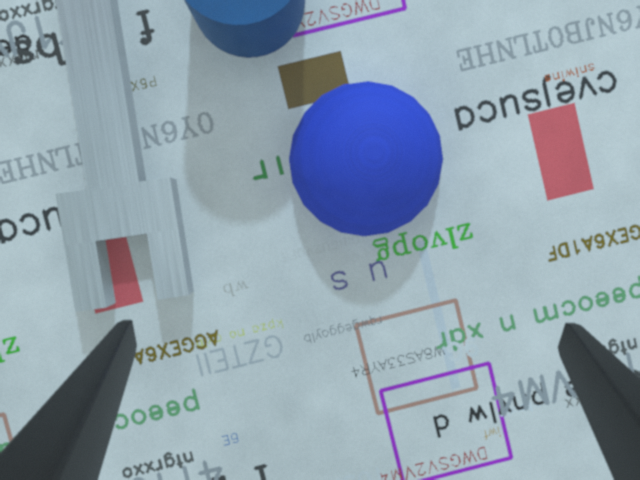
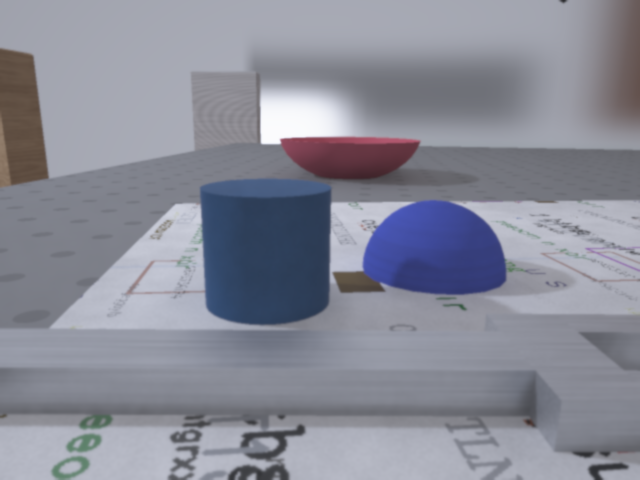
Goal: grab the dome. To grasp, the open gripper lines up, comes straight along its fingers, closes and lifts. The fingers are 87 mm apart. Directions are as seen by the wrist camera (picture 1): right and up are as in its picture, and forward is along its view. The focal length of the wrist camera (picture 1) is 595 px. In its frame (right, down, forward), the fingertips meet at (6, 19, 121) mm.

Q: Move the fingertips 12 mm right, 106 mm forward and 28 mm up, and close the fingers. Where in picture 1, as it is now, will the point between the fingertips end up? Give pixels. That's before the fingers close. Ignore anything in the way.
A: (368, 216)

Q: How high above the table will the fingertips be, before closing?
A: 5 mm

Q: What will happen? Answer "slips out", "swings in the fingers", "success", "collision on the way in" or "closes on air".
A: slips out
